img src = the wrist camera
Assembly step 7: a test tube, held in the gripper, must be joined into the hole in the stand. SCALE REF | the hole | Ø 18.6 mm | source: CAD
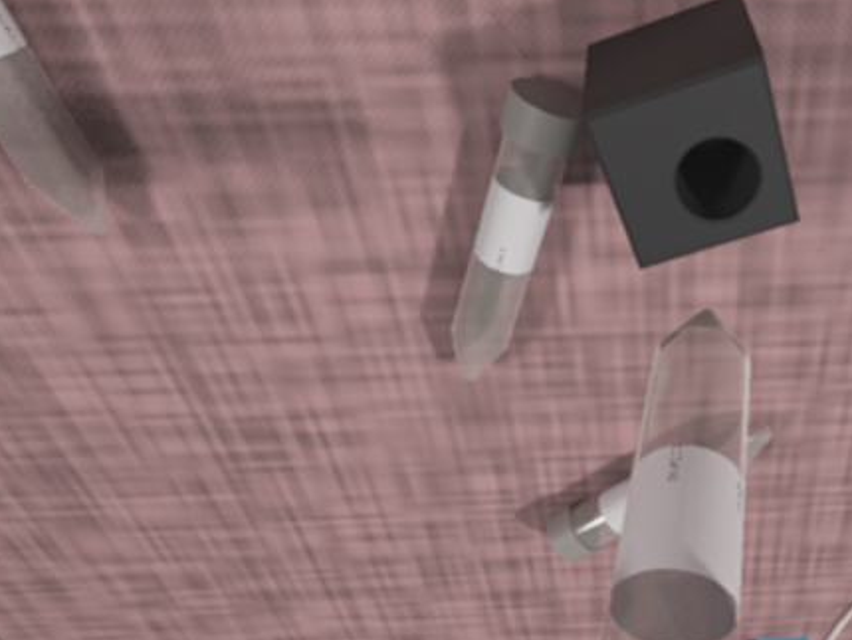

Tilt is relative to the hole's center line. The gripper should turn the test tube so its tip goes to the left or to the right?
So the tip goes to the left.

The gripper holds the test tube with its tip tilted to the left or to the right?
The tip is tilted to the right.

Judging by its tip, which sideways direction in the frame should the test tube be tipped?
Left

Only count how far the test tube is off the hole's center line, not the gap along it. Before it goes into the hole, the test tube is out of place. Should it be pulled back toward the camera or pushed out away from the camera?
Pulled back

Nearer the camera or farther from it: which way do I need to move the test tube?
Nearer the camera.

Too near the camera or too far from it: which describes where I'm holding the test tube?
Too far from it.

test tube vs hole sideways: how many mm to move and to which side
6 mm, right
